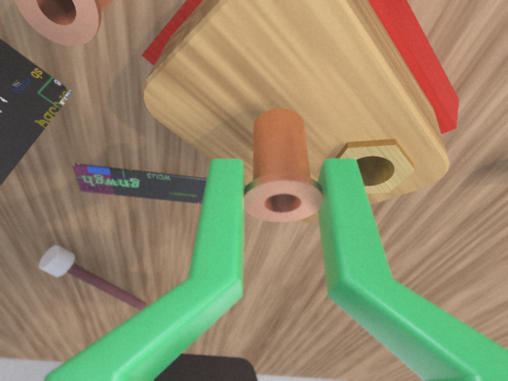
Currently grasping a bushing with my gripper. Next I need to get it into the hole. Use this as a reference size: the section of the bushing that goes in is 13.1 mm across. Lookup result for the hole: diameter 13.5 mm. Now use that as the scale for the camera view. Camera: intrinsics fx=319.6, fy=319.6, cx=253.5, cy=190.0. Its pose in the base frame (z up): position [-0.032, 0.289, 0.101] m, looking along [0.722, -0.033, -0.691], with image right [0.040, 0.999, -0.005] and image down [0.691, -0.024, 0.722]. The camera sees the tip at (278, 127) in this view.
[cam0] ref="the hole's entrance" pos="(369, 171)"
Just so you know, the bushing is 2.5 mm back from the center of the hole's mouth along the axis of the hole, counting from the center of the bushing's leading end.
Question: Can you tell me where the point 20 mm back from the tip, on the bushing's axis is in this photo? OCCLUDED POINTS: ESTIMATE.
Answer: (282, 193)
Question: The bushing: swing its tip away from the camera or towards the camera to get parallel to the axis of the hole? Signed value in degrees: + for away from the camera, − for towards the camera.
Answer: 5.1
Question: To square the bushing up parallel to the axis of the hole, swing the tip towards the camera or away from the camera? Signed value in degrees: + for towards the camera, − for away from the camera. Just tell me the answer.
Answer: -5.1
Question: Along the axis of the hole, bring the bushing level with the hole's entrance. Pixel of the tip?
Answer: (279, 121)
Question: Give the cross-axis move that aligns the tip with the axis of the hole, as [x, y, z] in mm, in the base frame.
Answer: [17.5, 26.6, 1.6]
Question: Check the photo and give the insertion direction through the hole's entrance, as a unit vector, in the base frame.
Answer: [-0.12, 0.14, -0.98]
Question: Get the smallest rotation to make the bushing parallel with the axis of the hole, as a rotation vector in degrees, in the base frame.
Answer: [7, -4, -1]
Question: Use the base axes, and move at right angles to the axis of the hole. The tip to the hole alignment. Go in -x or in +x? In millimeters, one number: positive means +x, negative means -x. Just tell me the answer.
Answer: 17.5
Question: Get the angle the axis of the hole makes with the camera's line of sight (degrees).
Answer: 50.0°
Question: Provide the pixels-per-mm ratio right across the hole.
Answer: 3.6
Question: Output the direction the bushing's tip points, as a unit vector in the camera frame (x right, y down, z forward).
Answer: [0.00, -0.84, 0.54]
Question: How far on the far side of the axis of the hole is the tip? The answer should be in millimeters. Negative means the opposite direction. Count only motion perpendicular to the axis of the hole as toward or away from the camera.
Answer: -20.7
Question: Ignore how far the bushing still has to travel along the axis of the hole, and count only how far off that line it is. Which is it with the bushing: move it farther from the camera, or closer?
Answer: Move it farther from the camera, 20.7 mm.
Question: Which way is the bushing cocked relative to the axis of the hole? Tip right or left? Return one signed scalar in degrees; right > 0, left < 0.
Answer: -7.0
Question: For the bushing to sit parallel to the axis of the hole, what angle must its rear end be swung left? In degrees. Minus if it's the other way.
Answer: 7.0
